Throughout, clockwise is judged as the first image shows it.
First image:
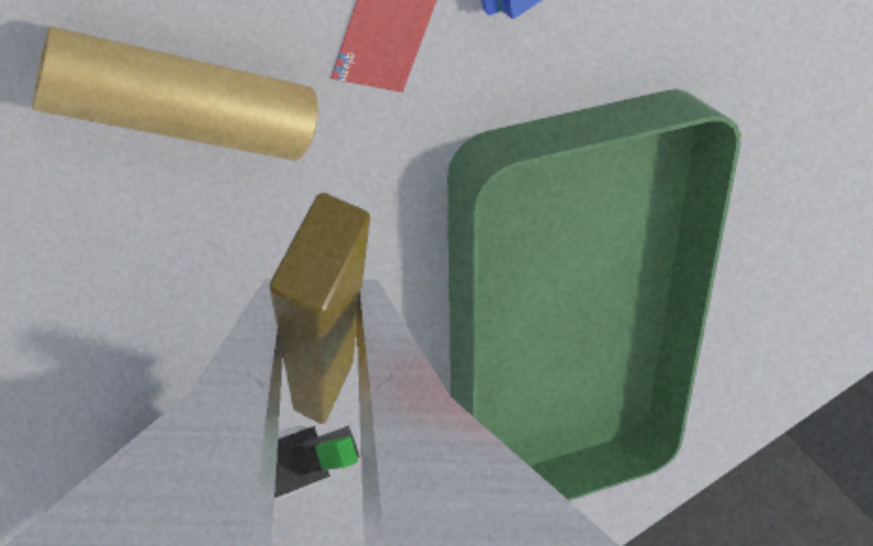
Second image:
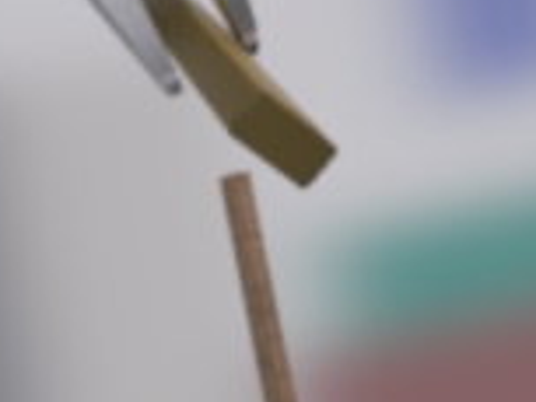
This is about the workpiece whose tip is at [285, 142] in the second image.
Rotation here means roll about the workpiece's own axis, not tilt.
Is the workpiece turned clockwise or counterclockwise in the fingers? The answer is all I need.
clockwise
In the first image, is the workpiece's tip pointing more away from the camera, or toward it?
away
